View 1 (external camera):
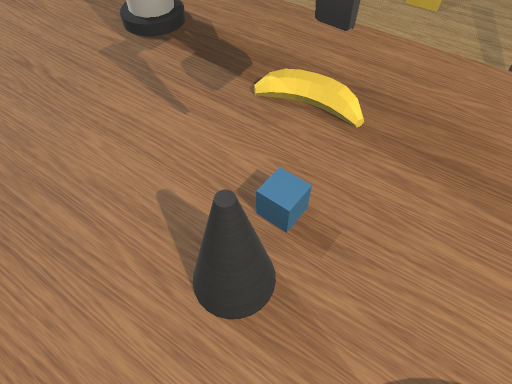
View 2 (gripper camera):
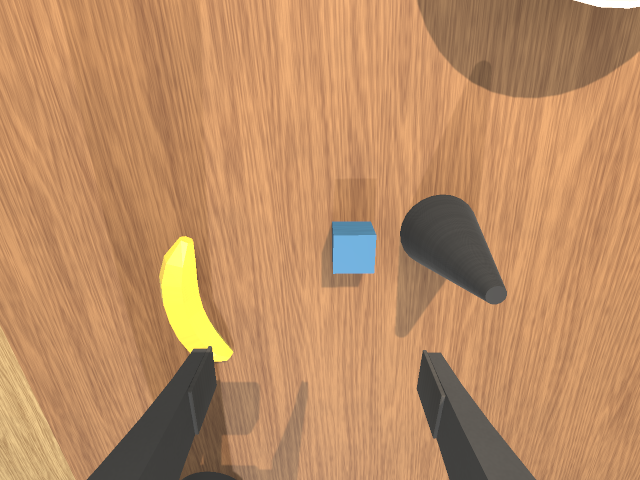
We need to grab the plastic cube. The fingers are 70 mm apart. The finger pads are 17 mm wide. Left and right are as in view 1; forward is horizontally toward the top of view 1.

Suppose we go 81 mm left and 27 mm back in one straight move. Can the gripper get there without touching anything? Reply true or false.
true
